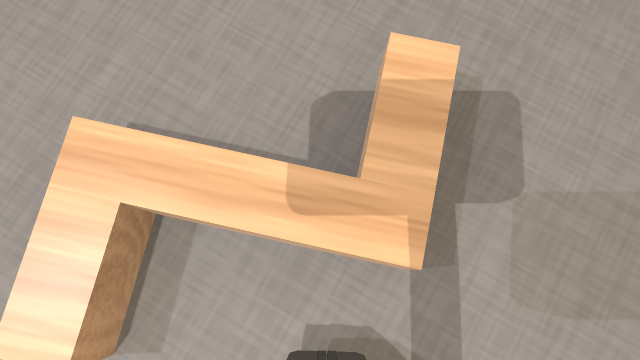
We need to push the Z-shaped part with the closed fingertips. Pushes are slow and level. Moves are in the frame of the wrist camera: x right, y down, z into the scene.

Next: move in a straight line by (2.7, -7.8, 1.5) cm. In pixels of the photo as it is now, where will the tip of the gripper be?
(416, 80)

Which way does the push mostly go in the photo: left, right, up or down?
up

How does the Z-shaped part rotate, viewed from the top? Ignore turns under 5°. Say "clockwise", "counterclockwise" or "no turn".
counterclockwise

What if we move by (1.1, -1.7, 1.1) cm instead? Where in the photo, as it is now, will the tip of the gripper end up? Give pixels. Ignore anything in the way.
(362, 284)
